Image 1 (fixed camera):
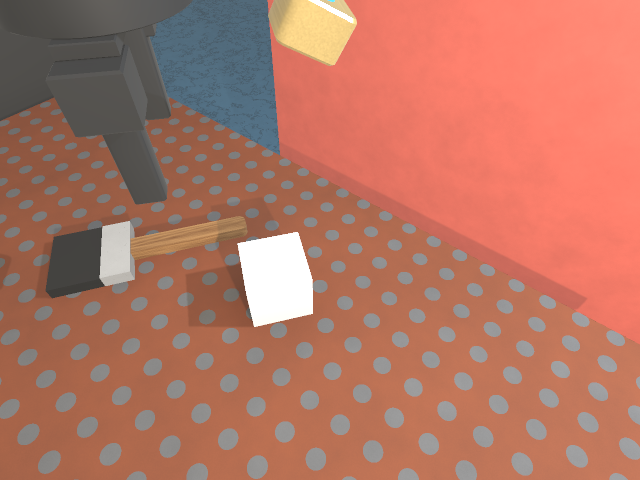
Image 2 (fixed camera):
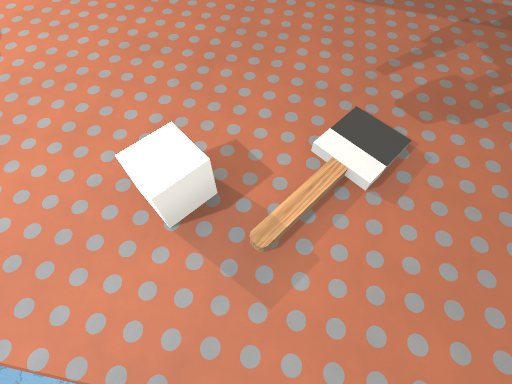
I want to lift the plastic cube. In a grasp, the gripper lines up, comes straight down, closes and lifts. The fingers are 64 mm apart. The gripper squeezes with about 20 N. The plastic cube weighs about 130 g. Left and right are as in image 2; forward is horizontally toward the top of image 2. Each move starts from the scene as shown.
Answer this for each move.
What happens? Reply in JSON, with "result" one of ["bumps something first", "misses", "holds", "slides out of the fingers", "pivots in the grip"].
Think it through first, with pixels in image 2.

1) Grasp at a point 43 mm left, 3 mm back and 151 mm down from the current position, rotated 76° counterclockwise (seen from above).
Open fingertips: [150, 166] and [216, 143]
Their height above the table: 15 mm
Way in: a finger hits the plastic cube at [124, 150].
Answer: {"result": "bumps something first"}

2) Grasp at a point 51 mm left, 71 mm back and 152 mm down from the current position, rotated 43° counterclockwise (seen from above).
Open fingertips: [127, 217] and [203, 227]
Their height above the table: 14 mm
Way in: clear.
The fingers overlap it by 38 mm from their tips.
They meet a corner or a slope.
That's too steep for friction to hold.
Answer: {"result": "slides out of the fingers"}

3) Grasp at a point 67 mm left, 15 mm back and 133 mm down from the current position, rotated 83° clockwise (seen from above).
Open fingertips: [118, 176] and [180, 133]
Their height above the table: 33 mm
Way in: clear.
The fingers overlap it by 19 mm from their tips.
Width at the pads: 51 mm
Once gripped, the pads press on it head-on.
Weight: about 130 g
Center of mass: [170, 175], 24 mm horizontally from the middle of where it's gripped
The pads can hold that.
Answer: {"result": "holds"}

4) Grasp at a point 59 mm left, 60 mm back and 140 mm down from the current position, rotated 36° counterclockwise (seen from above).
Open fingertips: [116, 195] and [190, 213]
Their height above the table: 26 mm
Way in: clear.
The fingers overlap it by 26 mm from their tips.
They meet a corner or a slope.
That's too steep for friction to hold.
Answer: {"result": "slides out of the fingers"}

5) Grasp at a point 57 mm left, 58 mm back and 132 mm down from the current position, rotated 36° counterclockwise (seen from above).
Open fingertips: [115, 187] and [191, 205]
Their height above the table: 34 mm
Way in: clear.
The fingers overlap it by 18 mm from their tips.
They meet a corner or a slope.
That's too steep for friction to hold.
Answer: {"result": "slides out of the fingers"}

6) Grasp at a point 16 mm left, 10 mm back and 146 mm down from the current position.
Open fingertips: [194, 136] and [235, 180]
Their height above the table: 20 mm
Way in: clear.
Between the pads: nothing. They close 6 mm to the side of it.
Answer: {"result": "misses"}
